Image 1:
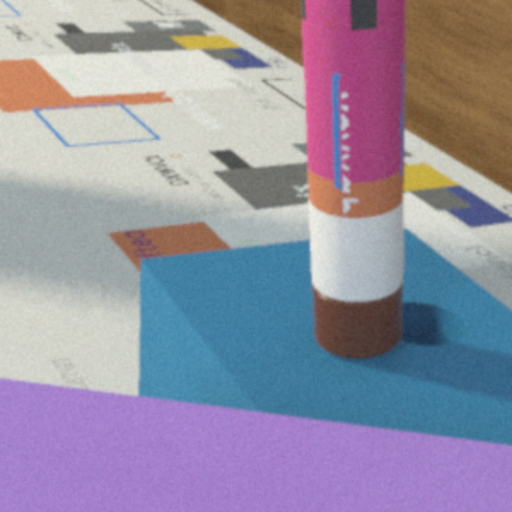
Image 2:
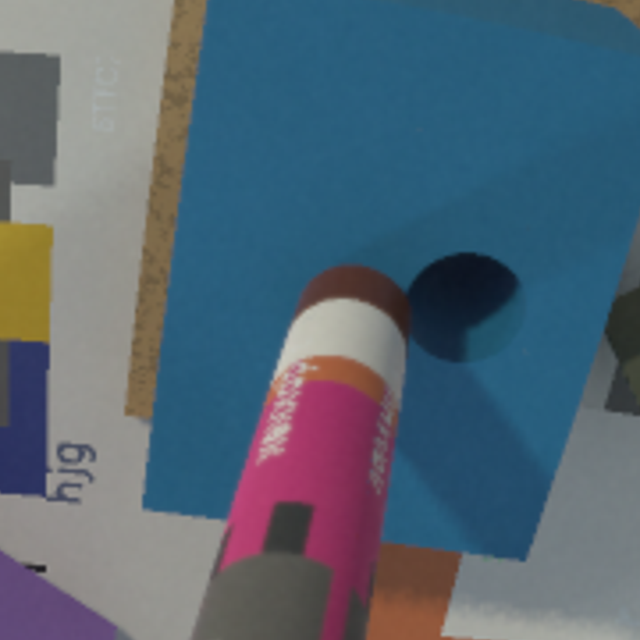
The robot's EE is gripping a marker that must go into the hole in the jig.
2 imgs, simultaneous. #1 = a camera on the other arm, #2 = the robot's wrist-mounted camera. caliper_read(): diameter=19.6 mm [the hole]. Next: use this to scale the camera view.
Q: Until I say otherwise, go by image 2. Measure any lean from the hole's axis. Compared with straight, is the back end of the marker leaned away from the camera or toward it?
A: Toward the camera
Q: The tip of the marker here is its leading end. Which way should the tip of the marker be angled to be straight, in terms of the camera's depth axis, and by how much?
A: Toward the camera, 1.9°
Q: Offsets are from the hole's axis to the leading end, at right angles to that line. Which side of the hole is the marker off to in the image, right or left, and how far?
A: Left, 17.3 mm
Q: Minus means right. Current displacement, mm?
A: 17.3 mm
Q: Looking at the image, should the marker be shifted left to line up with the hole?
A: No
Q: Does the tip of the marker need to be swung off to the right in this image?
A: No.
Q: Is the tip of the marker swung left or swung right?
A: It's swung right.
